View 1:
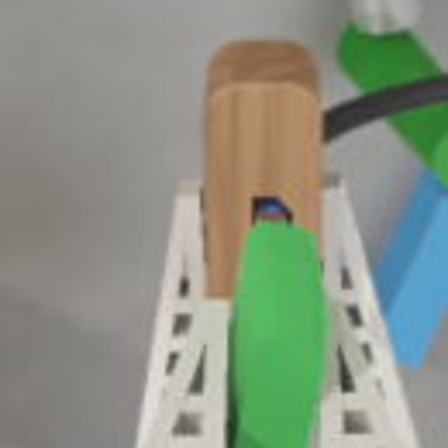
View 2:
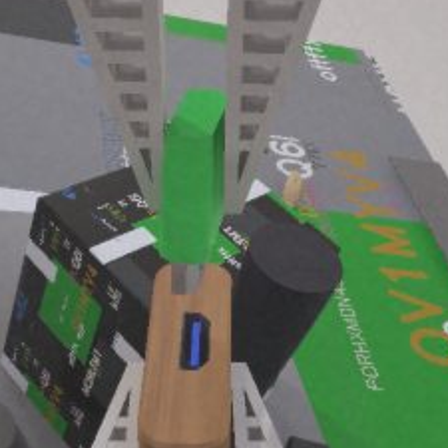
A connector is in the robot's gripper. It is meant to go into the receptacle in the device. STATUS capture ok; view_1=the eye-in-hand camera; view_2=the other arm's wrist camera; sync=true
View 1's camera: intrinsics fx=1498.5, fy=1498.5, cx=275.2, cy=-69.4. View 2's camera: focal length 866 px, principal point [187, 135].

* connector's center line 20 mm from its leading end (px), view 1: [272, 347]
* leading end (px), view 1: [266, 261]
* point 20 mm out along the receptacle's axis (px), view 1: [273, 329]

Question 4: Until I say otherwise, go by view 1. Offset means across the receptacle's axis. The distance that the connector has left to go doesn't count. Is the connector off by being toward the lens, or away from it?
Toward the lens, 4.7 mm.

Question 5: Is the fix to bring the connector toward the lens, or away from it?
Away from the lens, 4.7 mm.
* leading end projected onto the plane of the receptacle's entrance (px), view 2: [192, 322]
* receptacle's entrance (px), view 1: [272, 247]
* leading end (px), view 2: [192, 272]
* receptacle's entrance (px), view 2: [195, 340]
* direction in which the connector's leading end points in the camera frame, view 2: [-0.03, 0.87, 0.49]

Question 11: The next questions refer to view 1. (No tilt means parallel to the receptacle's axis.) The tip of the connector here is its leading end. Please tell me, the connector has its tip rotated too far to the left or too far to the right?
Too far to the left.
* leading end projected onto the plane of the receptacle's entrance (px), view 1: [266, 215]
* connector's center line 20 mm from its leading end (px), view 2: [196, 179]

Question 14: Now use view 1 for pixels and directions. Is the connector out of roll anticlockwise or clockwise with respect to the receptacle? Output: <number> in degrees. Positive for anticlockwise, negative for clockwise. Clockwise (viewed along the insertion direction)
-11

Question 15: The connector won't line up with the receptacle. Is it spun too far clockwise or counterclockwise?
It's spun 11° too far clockwise.
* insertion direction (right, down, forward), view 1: [-0.01, -0.29, 0.96]
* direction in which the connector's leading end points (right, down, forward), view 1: [-0.04, -0.26, 0.96]

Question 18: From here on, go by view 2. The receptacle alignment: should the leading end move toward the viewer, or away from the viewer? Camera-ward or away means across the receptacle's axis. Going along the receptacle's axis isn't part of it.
toward

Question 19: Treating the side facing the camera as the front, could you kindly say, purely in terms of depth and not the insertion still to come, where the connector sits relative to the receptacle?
Behind it
